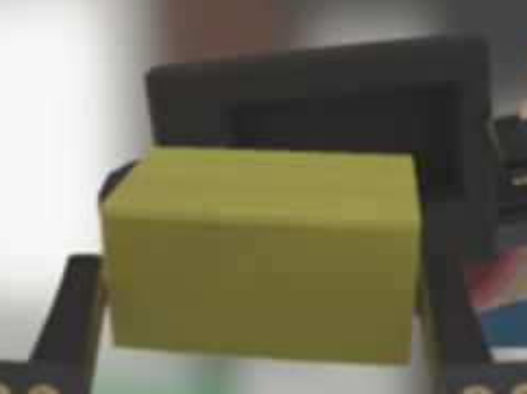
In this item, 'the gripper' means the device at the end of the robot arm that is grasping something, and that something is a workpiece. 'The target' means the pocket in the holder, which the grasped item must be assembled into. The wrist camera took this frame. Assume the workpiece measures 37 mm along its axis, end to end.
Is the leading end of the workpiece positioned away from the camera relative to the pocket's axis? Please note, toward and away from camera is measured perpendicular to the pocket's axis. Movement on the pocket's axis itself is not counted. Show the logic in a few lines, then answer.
Leading end at [280, 212], pocket at [349, 155]
Gap along the axis ≈ 25.6 mm
Pushed straight in, it lands at [280, 177]
Its miss has a component of 11.4 px away from the camera
Scale that way ≈ 3.99 px/mm
Offset = 11.4 / 3.99 = 2.9 mm
So: yes

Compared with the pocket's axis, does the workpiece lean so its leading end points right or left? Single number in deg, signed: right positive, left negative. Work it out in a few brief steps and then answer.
Leading end at [280, 212]
30 mm back along its center line: [260, 275]
If it were straight, that would be at [280, 269]
The difference has a component of 20.5 px left
At about 5.67 px/mm, that's 20.5 / 5.67 = 3.6 mm
Its tail end leans asin(3.6 / 30) = 7° that way, so its leading end points right
So: +7

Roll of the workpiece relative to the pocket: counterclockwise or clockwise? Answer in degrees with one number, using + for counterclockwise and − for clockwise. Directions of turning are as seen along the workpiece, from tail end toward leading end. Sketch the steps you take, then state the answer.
Across its leading end, its midline runs from [160, 207] to [403, 217]
Matched to the pocket, that would run from [162, 220] to [403, 204]
So it's rolled about 7° clockwise
So: -7
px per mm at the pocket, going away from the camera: 4.0
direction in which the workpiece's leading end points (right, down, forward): [0.10, -0.32, 0.94]
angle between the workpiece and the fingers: 24°
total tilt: 7°
